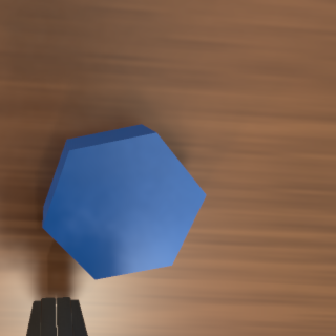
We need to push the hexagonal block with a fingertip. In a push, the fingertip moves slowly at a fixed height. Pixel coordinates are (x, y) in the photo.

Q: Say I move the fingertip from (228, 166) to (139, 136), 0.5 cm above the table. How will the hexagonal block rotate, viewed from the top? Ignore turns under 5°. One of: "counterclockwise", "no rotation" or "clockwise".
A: counterclockwise
